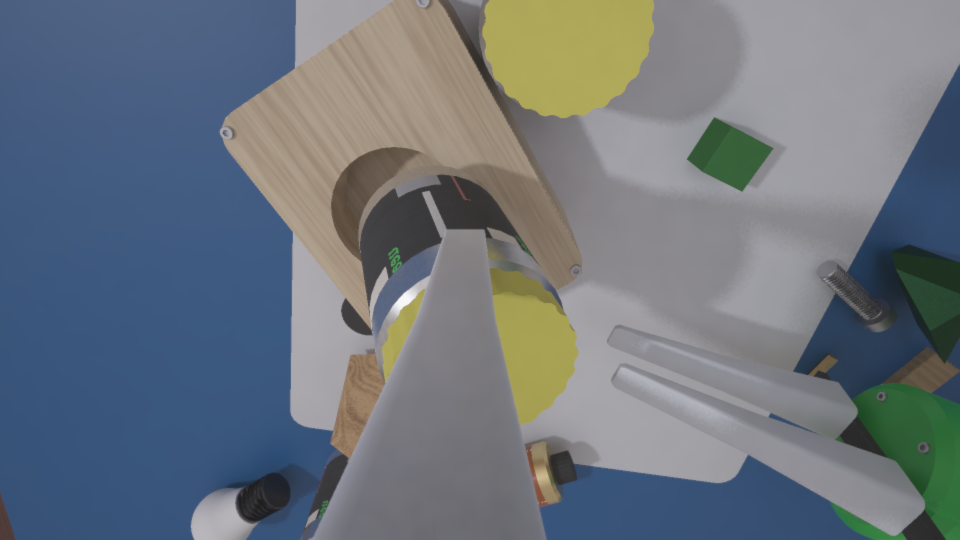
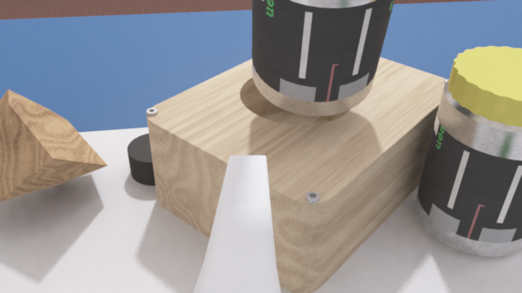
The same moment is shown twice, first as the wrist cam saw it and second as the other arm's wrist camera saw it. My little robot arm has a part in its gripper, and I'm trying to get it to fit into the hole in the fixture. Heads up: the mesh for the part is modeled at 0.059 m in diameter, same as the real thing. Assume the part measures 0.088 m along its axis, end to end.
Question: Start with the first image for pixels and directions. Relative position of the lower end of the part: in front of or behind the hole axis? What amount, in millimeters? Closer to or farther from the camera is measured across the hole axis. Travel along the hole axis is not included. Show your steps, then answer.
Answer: The first image: leading end at (430, 231), hole at (399, 214)
The second image: leading end at (312, 74), hole at (297, 94)
Let g be the gap along the axis, d the offset away from the first image's camera, and s the offset to the right in the first image
s ≈ 14.8 mm
In the first image it looks 1.3 mm out along the axis: 0.39 g + 0.92 d - 0.07 s = 1.3
In the second image it looks 10.2 mm out along the axis: 0.88 g - 0.04 d - 0.48 s = 10.2
Solving: g = 19.4 mm, d = -5.7 mm
Answer: In front, 5.7 mm
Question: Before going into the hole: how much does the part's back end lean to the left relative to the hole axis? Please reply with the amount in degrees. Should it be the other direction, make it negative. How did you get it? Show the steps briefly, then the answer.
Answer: Leading end at (430, 231)
10 mm back along its center line: (434, 242)
If it were straight, that would be at (427, 240)
The difference has a component of 7.2 px to the right
At about 2.51 px/mm, that's 7.2 / 2.51 = 2.9 mm
Its back end leans asin(2.9 / 10) = 17° that way, so its leading end points to the left
Answer: -17
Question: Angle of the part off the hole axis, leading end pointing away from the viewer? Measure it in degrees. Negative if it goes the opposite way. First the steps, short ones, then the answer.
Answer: Leading end at (430, 231)
10 mm back along its center line: (434, 242)
If it were straight, that would be at (427, 240)
The difference has a component of 0.0 px away from the viewer
At about 2.27 px/mm, that's 0.0 / 2.27 = 0.0 mm
Its back end leans asin(0.0 / 10) = 0° that way
Answer: 0
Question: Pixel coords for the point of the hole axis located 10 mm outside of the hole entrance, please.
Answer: (395, 223)
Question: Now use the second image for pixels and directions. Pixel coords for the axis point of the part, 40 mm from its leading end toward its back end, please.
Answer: (320, 6)
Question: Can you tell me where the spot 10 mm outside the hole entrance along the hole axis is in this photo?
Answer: (298, 77)
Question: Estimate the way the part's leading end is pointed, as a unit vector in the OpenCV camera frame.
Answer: [-0.02, 0.62, 0.78]
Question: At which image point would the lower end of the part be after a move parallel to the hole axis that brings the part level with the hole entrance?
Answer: (309, 108)
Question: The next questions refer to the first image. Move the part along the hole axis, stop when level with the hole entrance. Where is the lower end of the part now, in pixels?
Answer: (434, 214)
